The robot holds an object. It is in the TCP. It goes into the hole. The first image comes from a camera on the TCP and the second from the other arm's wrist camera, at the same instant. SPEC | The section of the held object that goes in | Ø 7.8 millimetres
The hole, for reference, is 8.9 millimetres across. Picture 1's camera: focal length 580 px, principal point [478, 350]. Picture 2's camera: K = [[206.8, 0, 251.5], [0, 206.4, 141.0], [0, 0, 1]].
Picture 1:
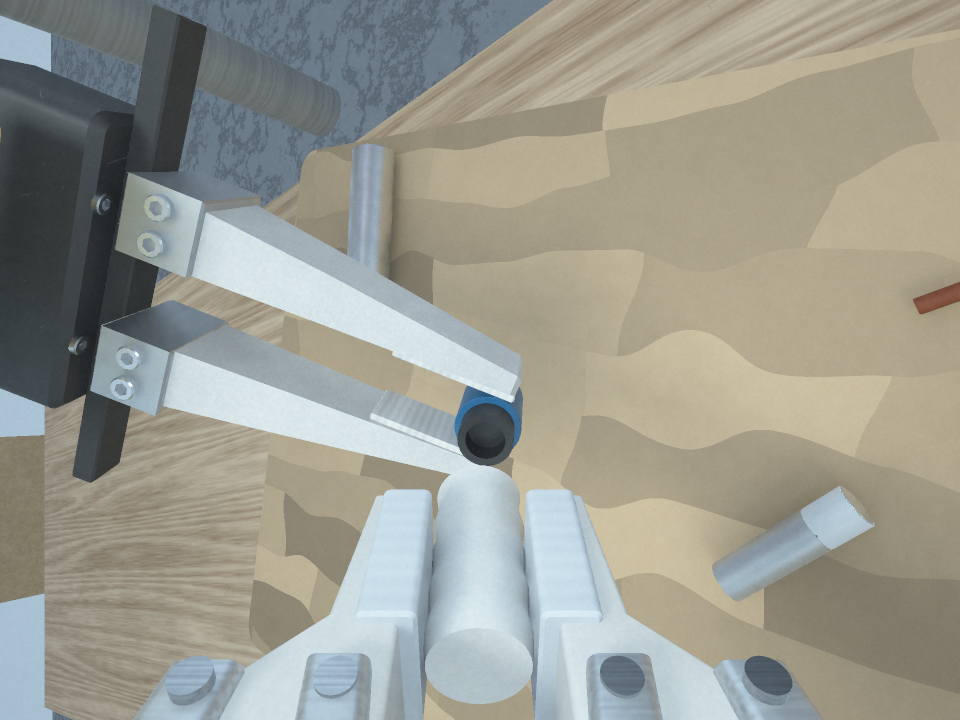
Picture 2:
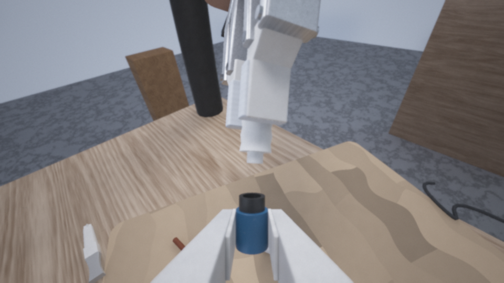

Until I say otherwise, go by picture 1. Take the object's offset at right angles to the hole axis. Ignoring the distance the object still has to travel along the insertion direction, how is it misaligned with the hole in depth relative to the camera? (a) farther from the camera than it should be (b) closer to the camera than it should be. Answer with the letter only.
a
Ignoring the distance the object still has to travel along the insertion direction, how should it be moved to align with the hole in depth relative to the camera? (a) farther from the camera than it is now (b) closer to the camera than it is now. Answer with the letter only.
b
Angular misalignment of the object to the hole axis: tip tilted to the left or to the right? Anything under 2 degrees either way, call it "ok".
left
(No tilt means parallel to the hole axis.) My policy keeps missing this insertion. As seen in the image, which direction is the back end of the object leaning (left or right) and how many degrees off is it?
Right, 6 degrees
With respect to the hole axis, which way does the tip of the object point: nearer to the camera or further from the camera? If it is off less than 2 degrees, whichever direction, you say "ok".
nearer
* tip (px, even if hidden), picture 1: [478, 482]
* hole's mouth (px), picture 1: [485, 440]
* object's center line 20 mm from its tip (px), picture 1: [478, 556]
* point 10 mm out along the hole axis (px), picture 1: [481, 462]
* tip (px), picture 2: [254, 163]
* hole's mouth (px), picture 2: [251, 195]
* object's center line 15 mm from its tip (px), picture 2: [256, 132]
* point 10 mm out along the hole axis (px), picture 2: [251, 174]
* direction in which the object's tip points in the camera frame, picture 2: [-0.06, 0.99, -0.12]
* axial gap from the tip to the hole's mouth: 15.4 mm
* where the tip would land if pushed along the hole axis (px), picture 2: [254, 195]
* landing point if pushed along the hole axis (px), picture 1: [485, 446]
